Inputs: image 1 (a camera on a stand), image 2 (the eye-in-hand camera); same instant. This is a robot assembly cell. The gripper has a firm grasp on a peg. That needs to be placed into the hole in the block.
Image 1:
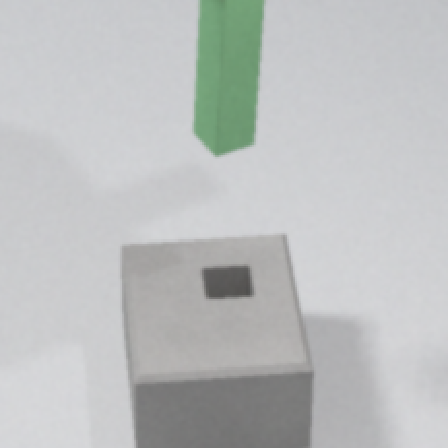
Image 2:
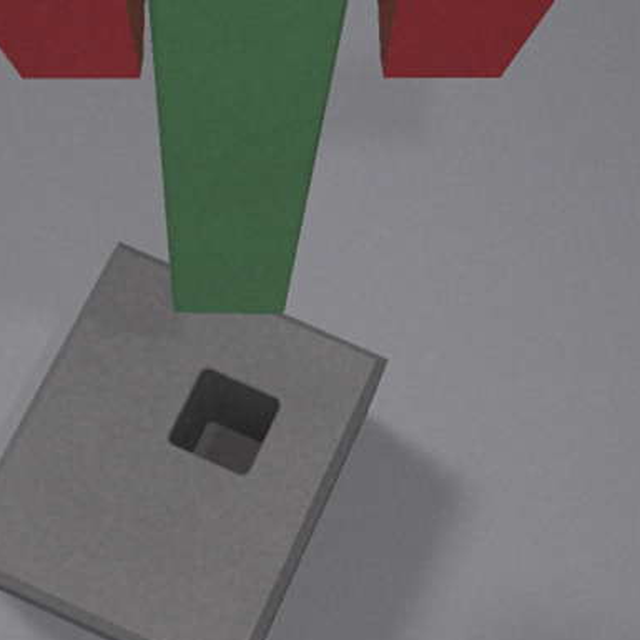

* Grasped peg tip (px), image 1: [223, 137]
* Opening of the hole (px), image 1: [228, 281]
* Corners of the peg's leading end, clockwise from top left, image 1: [191, 131], [231, 118], [255, 144], [215, 157]
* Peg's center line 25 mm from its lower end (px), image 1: [230, 23]
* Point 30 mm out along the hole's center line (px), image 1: [229, 155]
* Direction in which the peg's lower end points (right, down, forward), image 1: [-0.07, 0.78, 0.62]
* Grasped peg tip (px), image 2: [229, 261]
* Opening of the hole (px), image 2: [225, 420]
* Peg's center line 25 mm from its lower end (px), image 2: [239, 70]
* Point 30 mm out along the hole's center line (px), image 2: [220, 307]
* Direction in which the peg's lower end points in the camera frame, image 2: [-0.07, 0.23, 0.97]
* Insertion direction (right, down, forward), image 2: [-0.04, 0.26, 0.97]
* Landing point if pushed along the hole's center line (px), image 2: [231, 392]
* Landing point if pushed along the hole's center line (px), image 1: [222, 271]
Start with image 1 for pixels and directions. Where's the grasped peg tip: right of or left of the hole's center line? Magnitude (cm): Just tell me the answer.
Left, 0.11 cm
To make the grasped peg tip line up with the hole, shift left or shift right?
Right
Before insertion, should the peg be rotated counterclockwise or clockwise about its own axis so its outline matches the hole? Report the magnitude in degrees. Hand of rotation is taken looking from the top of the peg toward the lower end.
Clockwise, 25 deg
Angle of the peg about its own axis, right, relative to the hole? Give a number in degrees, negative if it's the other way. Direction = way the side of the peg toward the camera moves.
+25
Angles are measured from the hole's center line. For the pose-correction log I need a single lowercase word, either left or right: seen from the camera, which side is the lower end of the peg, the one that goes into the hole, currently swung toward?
left
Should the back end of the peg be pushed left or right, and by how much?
Left, 2°
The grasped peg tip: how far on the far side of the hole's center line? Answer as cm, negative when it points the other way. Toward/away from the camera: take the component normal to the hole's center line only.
+0.30
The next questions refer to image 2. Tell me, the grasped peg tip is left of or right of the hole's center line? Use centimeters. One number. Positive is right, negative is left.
+0.07
